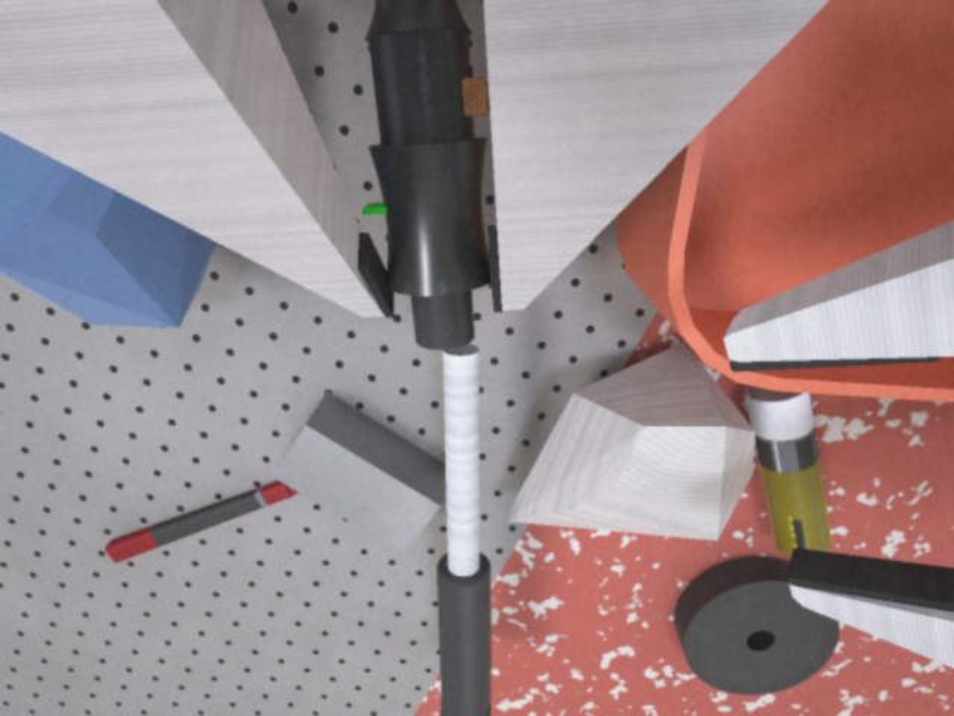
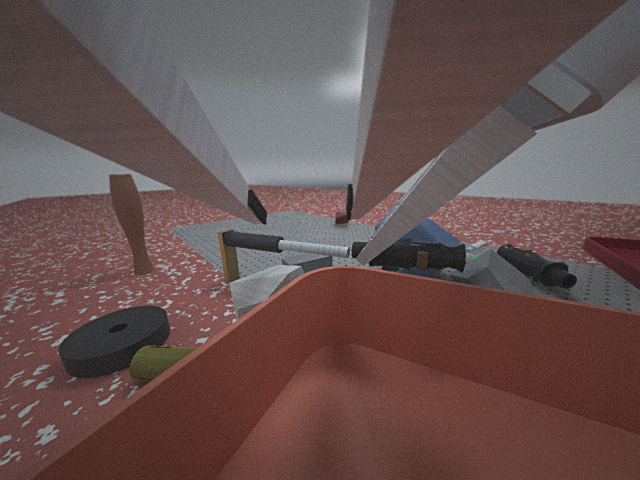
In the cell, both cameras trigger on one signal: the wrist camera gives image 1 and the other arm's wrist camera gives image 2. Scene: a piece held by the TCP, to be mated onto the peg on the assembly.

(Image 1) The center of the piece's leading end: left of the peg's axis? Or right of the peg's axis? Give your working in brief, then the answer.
Leading end at (445,339), peg at (461,349)
Gap along the axis ≈ 2.5 mm
Pushed straight on, it lands at (445,352)
Its miss has a component of 15.4 px left
Scale that way ≈ 5.25 px/mm
Offset = 15.4 / 5.25 = 2.9 mm
So: left
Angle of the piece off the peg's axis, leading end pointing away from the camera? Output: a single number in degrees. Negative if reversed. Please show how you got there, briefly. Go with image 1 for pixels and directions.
If it were straight, the piece would be seen about 70° from end-on
It's seen about 69° from end-on
Its tail end leans 70 - 69 = 1° towards the camera, so its leading end points away from the camera
So: 1
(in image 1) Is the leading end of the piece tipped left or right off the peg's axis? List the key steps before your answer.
Leading end at (445,339)
50 mm back along its center line: (418,38)
If it were straight, that would be at (438,38)
The difference has a component of 19.5 px left
At about 6.44 px/mm, that's 19.5 / 6.44 = 3.0 mm
Its tail end leans asin(3.0 / 50) = 3° that way, so its leading end points right
So: right
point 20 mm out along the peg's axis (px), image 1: (459,244)
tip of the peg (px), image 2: (348,252)
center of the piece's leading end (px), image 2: (353,249)
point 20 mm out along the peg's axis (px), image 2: (379,256)
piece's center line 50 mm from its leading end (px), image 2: (438,256)
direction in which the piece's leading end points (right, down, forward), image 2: [-0.93, -0.06, 0.36]
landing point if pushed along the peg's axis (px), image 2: (349,249)
